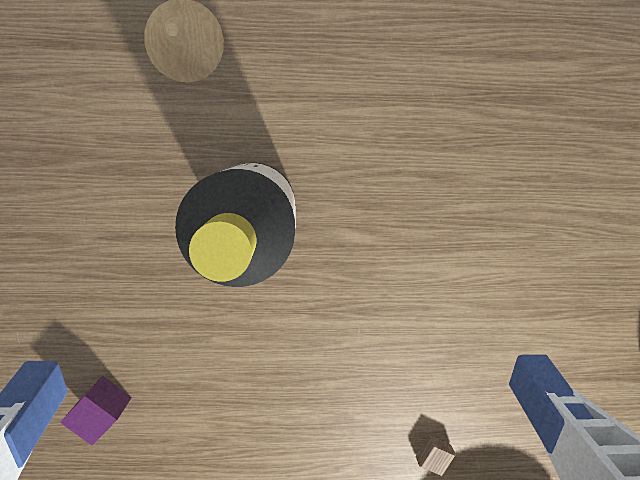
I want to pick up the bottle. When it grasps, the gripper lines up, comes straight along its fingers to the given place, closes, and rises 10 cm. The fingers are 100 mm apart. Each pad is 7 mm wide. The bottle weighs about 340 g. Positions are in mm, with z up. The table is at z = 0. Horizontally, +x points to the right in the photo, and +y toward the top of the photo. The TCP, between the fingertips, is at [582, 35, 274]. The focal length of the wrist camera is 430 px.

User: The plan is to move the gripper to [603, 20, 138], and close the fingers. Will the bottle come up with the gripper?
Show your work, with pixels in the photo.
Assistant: Open fingertips: [239, 268] and [423, 268]
Their height above the table: 138 mm
Way in: a finger hits the bottle at [228, 265].
Answer: No
